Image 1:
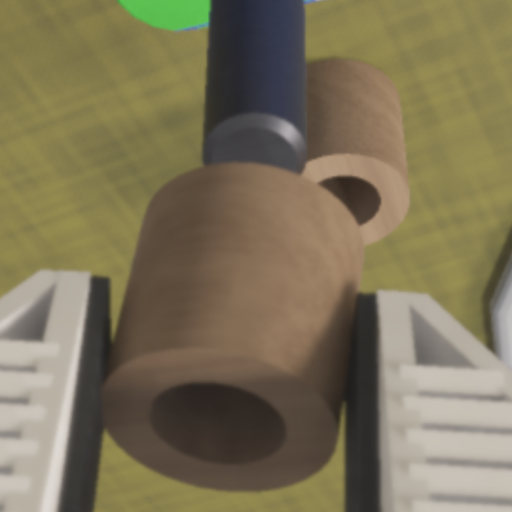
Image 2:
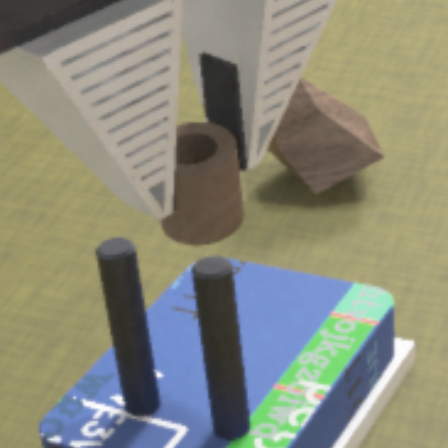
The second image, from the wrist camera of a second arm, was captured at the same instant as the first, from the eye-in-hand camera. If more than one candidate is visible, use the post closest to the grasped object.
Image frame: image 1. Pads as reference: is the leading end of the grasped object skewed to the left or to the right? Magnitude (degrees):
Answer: right, 6 deg
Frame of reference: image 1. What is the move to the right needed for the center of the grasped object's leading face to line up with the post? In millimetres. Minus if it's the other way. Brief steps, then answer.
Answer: Leading end at (253, 240), post at (254, 162)
Gap along the axis ≈ 10.9 mm
Pushed straight on, it lands at (254, 153)
Its miss has a component of 0.1 px to the right
Scale that way ≈ 12.11 px/mm
Offset = 0.1 / 12.11 = 0.0 mm
Answer: 0.0
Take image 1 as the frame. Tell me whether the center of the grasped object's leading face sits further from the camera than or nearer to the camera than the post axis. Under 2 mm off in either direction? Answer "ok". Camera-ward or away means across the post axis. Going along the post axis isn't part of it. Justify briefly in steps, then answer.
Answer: Image 1: leading end at (253, 240), post at (254, 162)
Image 2: leading end at (202, 218), post at (211, 264)
Let g be the gap along the axis, d the offset away from image 1's camera, and s the offset to the right in image 1
s ≈ 0.0 mm
In image 1 it looks 6.0 mm out along the axis: 0.62 g + 0.78 d = 6.0
In image 2 it looks 9.7 mm out along the axis: 0.85 g - 0.39 d + 0.34 s = 9.7
Solving: g = 10.9 mm, d = -1.0 mm
Answer: ok
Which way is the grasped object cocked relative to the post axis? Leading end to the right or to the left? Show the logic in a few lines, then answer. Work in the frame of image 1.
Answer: Leading end at (253, 240)
10 mm back along its center line: (233, 340)
If it were straight, that would be at (251, 330)
The difference has a component of 17.9 px to the left
At about 13.49 px/mm, that's 17.9 / 13.49 = 1.3 mm
Its rear end leans asin(1.3 / 10) = 7° that way, so its leading end points to the right
Answer: right
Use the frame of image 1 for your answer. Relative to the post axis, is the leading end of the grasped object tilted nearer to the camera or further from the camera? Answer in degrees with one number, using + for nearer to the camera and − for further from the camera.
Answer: +7
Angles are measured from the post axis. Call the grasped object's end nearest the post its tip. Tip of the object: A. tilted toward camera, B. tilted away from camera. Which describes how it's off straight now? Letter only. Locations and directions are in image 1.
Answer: A
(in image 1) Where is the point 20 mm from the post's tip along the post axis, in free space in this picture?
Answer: (251, 331)
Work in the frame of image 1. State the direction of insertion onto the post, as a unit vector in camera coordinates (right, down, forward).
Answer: [0.02, -0.75, 0.66]
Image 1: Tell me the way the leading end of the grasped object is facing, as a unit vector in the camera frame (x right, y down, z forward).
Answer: [0.15, -0.81, 0.56]
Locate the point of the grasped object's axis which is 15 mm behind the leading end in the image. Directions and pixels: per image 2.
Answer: (193, 160)
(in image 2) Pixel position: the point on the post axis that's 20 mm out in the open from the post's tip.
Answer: (200, 180)
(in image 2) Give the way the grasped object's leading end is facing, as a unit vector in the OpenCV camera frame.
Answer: [0.10, 0.69, 0.72]
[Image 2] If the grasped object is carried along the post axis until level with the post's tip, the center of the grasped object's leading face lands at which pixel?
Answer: (208, 263)
